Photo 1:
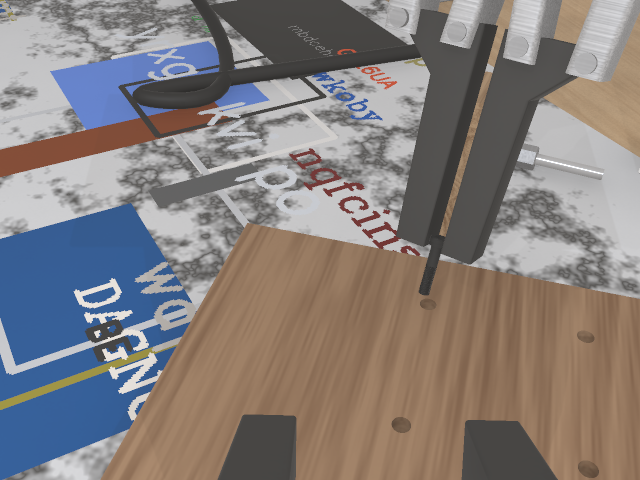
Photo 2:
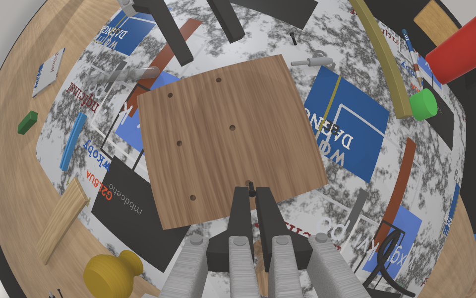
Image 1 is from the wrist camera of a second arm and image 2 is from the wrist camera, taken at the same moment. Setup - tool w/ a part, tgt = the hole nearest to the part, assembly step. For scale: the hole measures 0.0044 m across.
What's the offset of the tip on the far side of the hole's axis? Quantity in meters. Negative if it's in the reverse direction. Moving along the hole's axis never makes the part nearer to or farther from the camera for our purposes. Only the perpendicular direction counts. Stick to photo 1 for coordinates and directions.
0.0005
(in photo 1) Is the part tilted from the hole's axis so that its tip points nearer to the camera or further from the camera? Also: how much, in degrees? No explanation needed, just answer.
20° nearer
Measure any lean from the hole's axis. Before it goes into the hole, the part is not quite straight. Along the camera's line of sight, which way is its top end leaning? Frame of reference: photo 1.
Away from the camera
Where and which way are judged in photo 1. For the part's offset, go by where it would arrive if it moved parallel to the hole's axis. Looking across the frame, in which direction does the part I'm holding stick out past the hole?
To the left.
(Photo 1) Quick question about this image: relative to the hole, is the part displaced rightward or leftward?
It's displaced leftward.
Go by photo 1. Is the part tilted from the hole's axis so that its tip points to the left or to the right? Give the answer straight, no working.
Left
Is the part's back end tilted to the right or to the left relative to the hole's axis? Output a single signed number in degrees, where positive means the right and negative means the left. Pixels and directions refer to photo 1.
6
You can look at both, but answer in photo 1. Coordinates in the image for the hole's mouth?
[428, 304]
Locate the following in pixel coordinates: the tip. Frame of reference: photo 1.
[423, 293]
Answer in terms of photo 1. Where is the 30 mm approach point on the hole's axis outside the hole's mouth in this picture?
[443, 213]
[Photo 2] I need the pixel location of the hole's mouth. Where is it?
[248, 183]
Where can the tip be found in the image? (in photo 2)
[250, 183]
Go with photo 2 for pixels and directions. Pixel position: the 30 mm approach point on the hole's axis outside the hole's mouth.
[250, 186]
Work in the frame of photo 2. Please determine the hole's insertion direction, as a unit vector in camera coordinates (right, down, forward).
[0.03, 0.16, 0.99]
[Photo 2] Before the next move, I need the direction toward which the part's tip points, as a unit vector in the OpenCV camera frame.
[0.02, -0.19, 0.98]
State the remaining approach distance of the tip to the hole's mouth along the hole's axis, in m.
0.0031 m
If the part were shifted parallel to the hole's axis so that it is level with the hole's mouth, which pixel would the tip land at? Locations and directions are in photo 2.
[250, 183]
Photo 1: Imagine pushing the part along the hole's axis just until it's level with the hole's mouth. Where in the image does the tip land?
[422, 301]
